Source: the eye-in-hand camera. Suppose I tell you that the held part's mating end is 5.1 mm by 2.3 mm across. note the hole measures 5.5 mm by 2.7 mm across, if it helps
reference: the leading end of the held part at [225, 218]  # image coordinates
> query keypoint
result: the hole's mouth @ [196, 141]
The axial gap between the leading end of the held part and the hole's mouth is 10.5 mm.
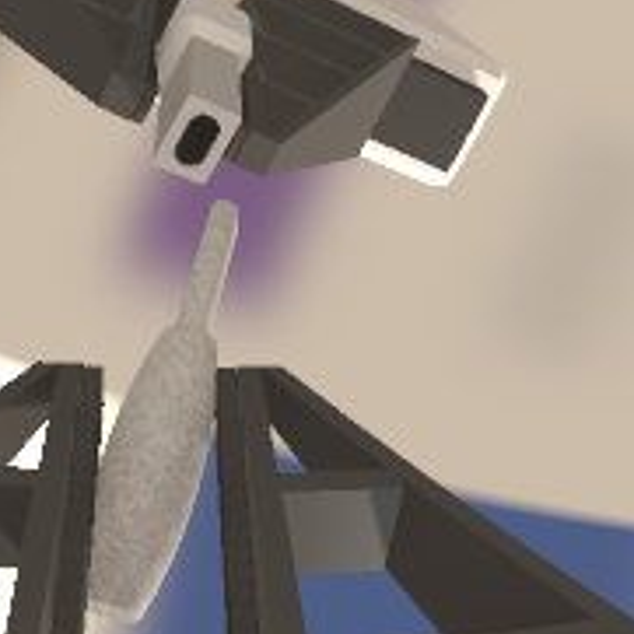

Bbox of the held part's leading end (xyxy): [211, 199, 239, 236]
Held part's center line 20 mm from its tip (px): [164, 426]
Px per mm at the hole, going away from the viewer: 9.2
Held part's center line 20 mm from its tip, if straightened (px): [226, 385]
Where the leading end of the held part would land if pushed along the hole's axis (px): [224, 154]
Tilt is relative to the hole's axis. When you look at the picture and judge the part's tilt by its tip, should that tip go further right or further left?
The tip should go further left.
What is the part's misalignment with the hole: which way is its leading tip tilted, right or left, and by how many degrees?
Right, 13 degrees
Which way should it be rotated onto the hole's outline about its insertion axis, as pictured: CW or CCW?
CW
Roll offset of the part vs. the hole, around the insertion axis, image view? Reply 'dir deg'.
ccw 24
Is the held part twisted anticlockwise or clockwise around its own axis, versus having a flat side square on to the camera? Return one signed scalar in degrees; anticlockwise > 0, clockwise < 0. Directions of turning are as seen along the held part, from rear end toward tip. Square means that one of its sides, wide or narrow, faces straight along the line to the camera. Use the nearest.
9
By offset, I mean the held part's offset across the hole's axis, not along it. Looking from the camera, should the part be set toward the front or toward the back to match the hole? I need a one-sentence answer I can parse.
It should be set toward the front.
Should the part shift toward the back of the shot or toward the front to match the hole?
Toward the front
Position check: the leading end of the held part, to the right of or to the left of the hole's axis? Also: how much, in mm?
2.6 mm right
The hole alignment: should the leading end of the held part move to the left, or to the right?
Left
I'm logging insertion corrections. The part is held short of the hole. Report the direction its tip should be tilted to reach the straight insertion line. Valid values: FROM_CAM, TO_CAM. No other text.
FROM_CAM
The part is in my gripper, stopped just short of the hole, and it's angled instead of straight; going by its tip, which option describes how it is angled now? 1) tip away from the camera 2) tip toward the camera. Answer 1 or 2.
2
